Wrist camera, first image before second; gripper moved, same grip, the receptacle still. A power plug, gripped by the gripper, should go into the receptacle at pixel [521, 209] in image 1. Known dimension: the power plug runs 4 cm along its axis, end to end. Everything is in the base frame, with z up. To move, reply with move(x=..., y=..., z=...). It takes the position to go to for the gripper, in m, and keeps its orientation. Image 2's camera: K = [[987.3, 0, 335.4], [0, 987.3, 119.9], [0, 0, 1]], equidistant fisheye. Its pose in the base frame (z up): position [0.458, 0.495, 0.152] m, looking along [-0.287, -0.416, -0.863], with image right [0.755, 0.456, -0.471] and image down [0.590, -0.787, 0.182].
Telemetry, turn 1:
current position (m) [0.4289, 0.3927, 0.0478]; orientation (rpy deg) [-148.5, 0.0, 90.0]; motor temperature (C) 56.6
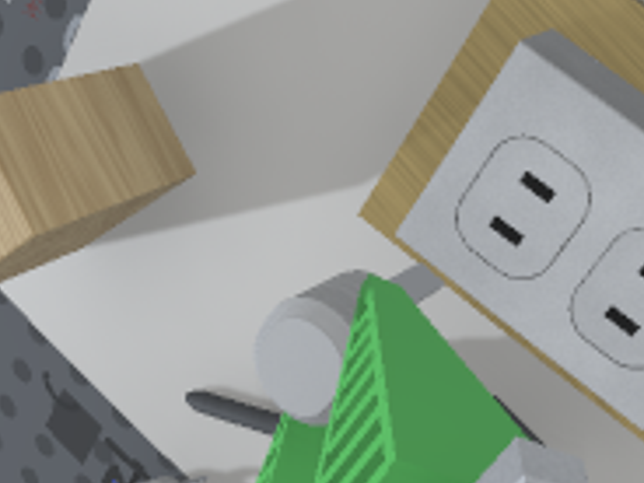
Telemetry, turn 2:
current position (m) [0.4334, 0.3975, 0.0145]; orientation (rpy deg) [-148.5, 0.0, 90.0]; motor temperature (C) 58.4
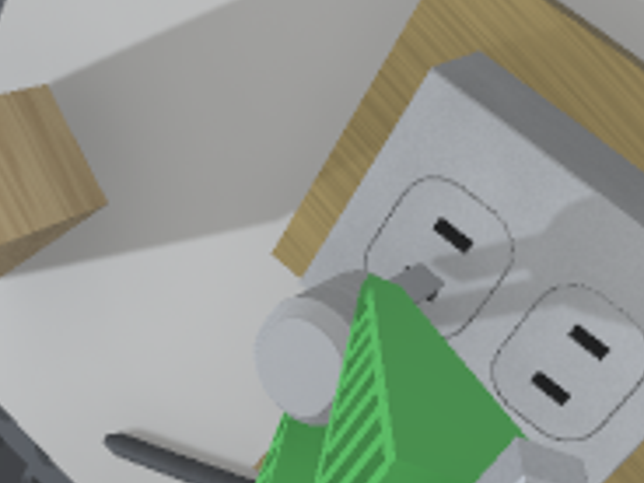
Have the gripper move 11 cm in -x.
move(x=0.3234, y=0.3975, z=0.0145)
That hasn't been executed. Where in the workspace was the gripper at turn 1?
[0.4289, 0.3927, 0.0478]
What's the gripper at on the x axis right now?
0.4334
